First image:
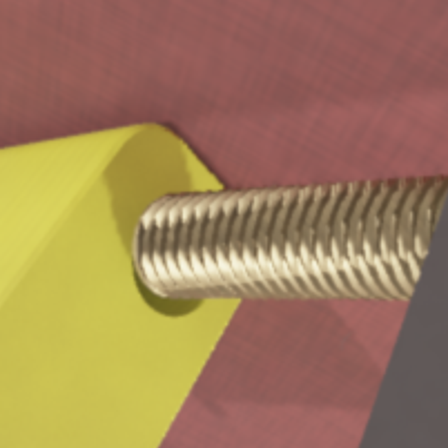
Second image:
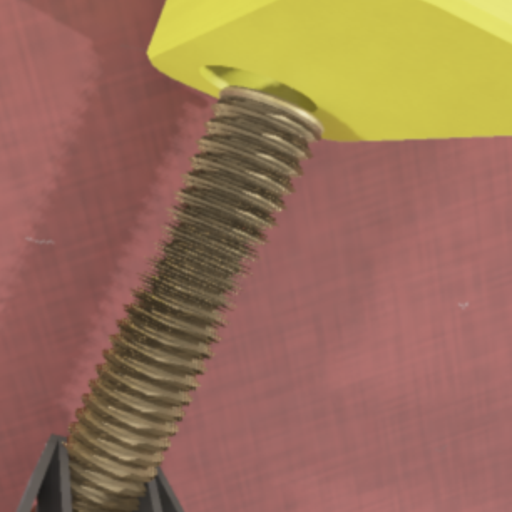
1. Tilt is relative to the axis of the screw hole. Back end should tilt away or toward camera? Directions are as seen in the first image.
toward

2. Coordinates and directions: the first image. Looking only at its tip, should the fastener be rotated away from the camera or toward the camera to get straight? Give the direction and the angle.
Away from the camera, 2.1°

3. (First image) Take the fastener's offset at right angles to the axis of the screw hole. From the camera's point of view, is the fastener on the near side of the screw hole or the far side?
The near side.

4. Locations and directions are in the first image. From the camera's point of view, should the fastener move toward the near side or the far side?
Toward the far side.

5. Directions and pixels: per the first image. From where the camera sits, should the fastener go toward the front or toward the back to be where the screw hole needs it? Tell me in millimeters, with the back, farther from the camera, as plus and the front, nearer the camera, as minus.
+2.7 mm

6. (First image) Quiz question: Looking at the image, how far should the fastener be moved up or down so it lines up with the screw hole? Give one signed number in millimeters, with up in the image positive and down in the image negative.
-3.1 mm

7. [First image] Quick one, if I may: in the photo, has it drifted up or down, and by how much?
Up, 3.1 mm

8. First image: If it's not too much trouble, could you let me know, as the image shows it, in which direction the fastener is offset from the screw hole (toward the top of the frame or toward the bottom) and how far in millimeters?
Toward the top of the frame, 3.1 mm

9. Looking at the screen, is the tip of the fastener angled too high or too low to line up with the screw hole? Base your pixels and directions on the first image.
Too high

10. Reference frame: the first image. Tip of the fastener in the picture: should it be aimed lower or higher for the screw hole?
lower
